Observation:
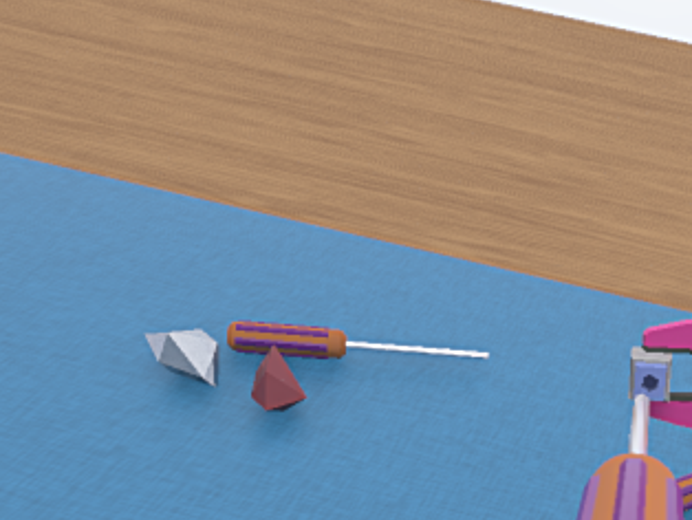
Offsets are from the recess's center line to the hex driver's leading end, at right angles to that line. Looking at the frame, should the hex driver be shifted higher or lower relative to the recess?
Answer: Higher
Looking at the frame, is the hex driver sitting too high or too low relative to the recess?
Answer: Too low
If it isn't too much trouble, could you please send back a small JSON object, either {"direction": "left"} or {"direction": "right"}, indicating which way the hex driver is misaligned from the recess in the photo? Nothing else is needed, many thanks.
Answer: {"direction": "left"}
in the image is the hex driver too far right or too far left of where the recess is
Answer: too far left
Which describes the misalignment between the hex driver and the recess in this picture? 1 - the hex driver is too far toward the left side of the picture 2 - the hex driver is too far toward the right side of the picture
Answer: 1
